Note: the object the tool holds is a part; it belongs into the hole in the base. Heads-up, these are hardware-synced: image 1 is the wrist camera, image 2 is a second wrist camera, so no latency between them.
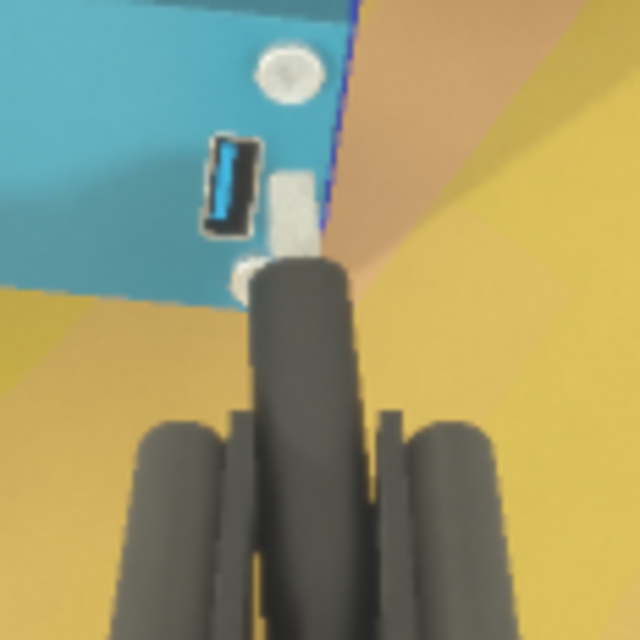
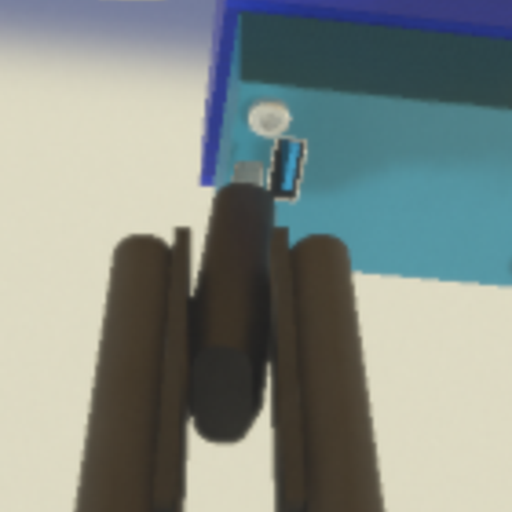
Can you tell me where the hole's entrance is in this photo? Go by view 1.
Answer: [231, 187]
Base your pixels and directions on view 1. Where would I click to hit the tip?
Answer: [290, 210]
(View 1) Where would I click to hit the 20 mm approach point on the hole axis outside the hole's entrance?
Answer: [219, 314]
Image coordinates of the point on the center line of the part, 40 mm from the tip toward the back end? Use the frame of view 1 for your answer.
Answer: [320, 600]
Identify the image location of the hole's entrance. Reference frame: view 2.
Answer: [286, 169]
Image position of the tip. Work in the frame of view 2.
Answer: [248, 195]
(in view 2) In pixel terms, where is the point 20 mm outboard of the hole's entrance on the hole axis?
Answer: [292, 262]
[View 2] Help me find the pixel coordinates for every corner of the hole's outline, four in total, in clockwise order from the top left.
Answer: [277, 138], [305, 141], [295, 200], [266, 197]
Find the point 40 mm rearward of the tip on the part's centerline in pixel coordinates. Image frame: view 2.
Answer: [227, 355]
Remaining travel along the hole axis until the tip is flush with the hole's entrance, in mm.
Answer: 5 mm
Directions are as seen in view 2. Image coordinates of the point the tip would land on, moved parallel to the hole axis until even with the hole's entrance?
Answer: [248, 174]
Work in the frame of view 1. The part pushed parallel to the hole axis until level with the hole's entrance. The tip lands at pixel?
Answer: [291, 180]
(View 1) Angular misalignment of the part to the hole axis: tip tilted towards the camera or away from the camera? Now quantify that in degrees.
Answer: Towards, 14 deg
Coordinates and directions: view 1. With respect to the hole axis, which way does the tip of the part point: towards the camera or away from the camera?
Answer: Towards
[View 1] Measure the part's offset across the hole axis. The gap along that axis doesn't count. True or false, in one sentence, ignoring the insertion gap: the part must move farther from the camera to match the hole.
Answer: True, it must move farther from the camera.
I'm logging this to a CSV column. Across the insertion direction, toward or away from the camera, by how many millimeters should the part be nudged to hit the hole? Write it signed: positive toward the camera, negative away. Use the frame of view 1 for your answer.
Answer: -1
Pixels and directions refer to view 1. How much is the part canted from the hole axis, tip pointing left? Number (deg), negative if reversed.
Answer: 5
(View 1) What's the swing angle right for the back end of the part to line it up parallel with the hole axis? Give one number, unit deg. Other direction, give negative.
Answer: -5
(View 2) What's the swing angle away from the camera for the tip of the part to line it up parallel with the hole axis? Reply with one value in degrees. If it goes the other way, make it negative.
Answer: -14
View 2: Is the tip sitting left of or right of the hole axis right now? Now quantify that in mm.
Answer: Left, 6 mm
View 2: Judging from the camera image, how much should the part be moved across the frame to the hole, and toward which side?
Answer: 6 mm toward the right
